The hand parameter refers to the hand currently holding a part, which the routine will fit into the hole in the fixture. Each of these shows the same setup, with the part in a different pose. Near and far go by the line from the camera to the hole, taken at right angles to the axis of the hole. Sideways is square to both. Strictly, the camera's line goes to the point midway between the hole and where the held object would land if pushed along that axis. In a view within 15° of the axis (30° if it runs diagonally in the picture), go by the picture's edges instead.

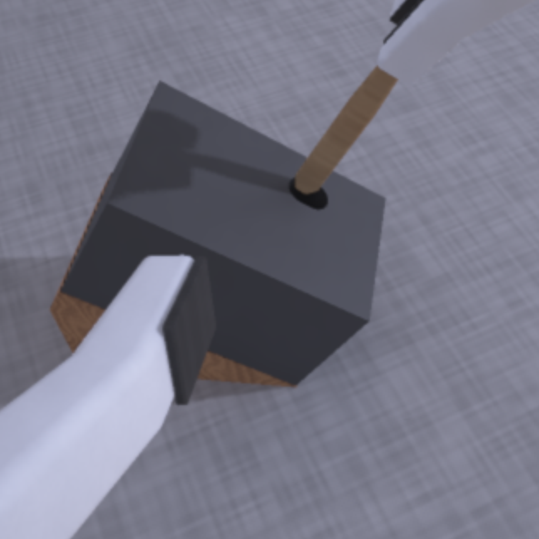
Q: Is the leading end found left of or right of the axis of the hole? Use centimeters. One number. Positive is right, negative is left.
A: -0.29
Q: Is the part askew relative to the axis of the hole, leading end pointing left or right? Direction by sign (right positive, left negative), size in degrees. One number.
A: 2
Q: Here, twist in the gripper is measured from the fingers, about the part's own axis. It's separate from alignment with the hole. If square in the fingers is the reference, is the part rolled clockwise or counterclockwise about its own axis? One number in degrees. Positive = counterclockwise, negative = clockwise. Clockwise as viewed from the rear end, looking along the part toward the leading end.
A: -6
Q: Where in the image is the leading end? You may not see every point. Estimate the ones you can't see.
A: (302, 188)
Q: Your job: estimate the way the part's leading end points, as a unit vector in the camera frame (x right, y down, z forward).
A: [-0.49, 0.49, 0.72]
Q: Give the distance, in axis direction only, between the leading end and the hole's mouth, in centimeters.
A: 0.08 cm

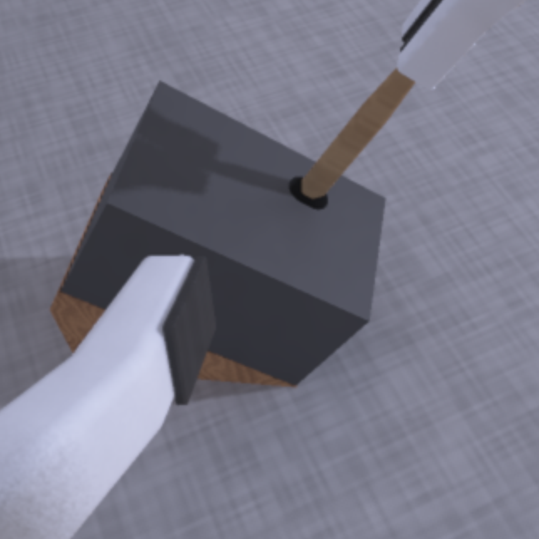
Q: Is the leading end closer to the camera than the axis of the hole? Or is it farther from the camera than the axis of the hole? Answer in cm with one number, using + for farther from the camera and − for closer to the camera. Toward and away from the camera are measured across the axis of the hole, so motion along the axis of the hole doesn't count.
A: 0.00
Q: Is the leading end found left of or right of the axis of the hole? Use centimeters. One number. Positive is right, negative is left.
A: 0.00
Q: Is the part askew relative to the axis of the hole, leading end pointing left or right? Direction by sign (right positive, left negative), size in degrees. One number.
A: 0
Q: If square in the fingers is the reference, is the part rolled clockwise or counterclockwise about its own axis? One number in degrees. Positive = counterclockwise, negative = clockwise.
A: 0
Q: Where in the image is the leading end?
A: (308, 192)
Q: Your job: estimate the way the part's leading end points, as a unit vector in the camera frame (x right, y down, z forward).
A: [-0.53, 0.48, 0.70]
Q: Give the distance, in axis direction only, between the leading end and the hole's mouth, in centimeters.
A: 0.02 cm

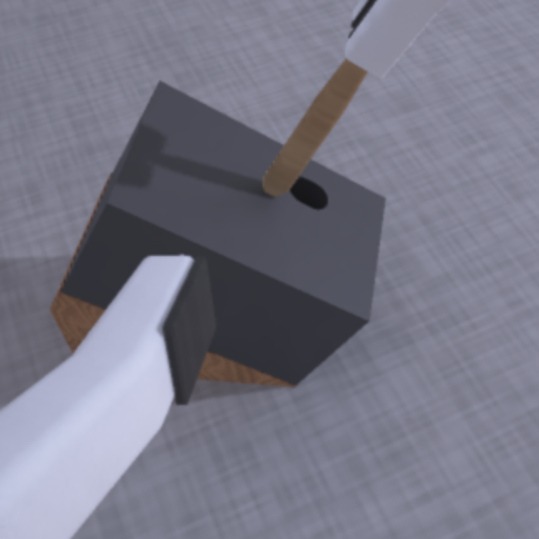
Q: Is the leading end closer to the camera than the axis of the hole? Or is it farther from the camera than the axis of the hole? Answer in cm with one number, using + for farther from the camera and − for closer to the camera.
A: -1.16
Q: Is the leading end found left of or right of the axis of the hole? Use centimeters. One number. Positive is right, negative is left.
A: -1.09
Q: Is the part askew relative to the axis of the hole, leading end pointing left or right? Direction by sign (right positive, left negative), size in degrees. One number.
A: 2
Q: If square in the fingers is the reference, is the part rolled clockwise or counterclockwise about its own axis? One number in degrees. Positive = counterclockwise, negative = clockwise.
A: 0
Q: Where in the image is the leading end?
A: (271, 190)
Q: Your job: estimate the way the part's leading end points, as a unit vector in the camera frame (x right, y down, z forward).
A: [-0.50, 0.50, 0.71]
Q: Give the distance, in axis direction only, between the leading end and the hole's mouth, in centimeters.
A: 0.03 cm

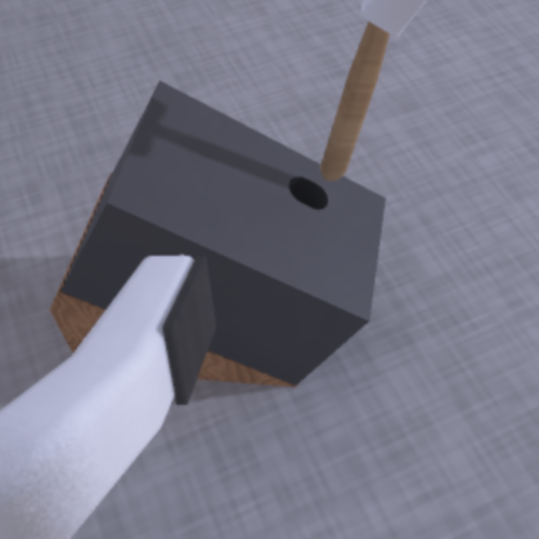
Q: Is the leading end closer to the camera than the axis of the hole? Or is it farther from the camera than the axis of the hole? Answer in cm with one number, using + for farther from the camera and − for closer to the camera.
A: 0.40
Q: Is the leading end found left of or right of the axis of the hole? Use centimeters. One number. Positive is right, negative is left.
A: 0.23
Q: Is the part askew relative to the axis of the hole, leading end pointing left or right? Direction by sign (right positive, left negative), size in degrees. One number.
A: 16
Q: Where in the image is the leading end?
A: (330, 176)
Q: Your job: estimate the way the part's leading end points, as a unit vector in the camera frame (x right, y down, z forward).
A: [-0.27, 0.60, 0.75]
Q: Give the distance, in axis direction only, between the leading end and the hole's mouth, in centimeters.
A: 0.93 cm

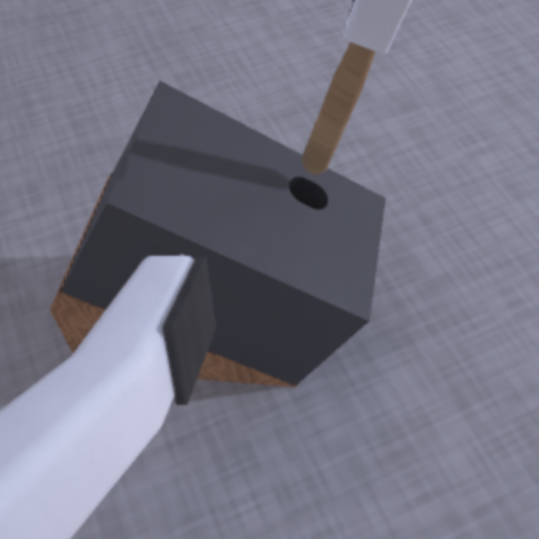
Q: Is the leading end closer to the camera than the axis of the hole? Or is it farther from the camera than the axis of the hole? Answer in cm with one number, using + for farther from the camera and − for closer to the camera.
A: 0.00
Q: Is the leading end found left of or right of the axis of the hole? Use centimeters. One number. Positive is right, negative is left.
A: -0.45
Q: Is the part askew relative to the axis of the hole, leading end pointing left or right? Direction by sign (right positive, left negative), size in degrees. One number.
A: 10
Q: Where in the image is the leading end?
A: (311, 169)
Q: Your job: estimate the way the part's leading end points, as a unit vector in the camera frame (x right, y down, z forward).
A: [-0.32, 0.47, 0.83]
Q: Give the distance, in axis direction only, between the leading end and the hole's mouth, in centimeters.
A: 0.98 cm

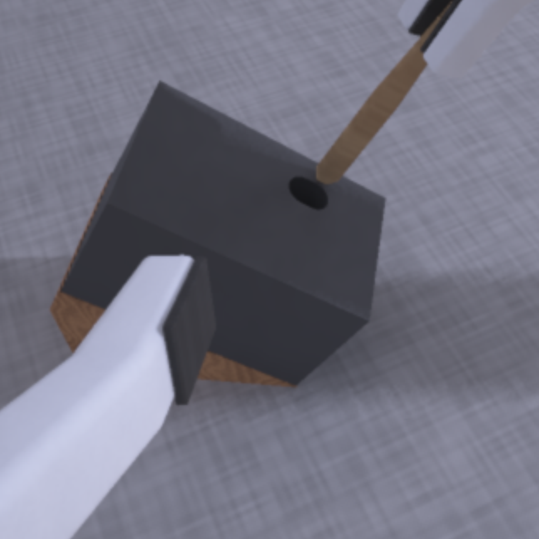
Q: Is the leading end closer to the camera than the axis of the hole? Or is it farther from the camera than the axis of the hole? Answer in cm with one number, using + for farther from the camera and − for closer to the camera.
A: 1.08
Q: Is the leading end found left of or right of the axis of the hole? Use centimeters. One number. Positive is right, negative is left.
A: 0.08
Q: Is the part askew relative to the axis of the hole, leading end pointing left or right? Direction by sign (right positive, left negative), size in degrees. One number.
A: 1
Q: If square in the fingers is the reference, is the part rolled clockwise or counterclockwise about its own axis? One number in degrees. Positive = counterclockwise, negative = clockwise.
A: -29
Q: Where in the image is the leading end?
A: (323, 179)
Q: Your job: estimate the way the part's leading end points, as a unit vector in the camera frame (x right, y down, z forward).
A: [-0.51, 0.49, 0.71]
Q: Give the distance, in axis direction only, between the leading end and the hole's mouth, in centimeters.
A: 0.02 cm

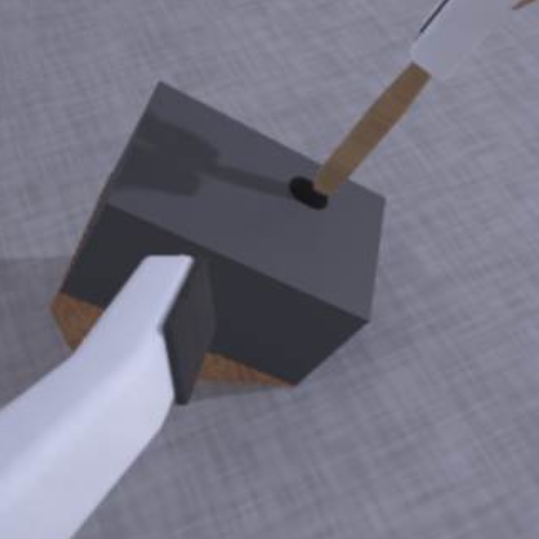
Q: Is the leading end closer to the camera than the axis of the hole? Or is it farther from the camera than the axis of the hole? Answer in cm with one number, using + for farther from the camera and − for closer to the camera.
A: -0.04
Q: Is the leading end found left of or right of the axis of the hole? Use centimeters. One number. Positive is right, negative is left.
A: 0.25
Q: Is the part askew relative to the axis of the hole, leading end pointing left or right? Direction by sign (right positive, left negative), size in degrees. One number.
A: 0
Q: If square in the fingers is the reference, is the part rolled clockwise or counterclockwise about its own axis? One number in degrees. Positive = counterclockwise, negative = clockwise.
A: 11
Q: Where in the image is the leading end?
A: (320, 189)
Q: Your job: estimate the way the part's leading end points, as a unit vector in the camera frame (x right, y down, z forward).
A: [-0.53, 0.48, 0.70]
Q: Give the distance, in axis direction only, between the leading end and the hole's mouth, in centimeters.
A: 0.56 cm

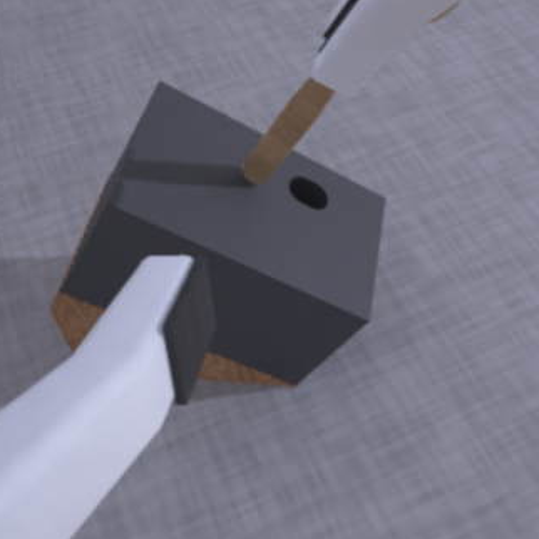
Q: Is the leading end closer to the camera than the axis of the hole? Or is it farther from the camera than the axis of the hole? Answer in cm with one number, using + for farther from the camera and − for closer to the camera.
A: -1.22
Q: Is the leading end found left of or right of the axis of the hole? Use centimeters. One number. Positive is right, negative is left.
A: -1.94
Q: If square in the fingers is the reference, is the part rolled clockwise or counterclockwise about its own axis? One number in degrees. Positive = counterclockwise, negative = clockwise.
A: -15
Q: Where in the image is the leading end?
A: (251, 176)
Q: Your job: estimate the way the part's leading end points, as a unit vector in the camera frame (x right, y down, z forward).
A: [-0.48, 0.35, 0.80]
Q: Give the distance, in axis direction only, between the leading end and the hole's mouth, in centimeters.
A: 0.05 cm
